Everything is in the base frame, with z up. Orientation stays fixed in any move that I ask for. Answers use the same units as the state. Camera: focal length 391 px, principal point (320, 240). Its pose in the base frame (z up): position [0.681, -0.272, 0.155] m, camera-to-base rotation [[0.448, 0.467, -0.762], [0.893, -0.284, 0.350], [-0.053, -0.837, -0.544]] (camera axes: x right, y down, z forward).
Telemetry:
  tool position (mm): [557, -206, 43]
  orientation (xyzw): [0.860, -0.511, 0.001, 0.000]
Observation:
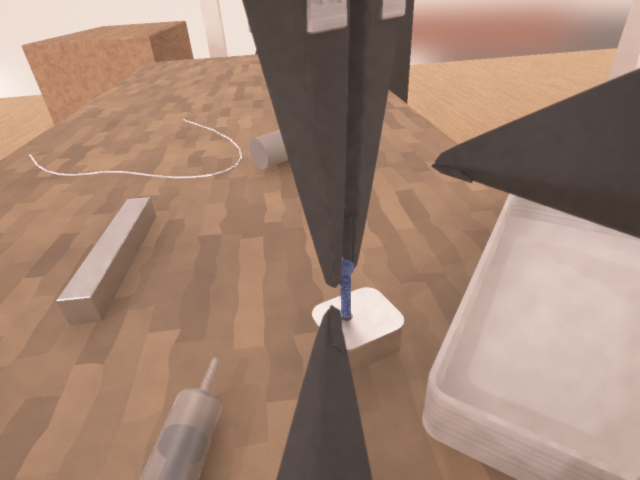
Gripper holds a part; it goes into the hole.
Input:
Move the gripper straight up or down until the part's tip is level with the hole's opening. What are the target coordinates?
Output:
[557, -206, 42]
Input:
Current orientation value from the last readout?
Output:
[0.860, -0.511, 0.001, 0.000]
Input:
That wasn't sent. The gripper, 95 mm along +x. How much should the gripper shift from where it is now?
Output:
[95, 0, 0]
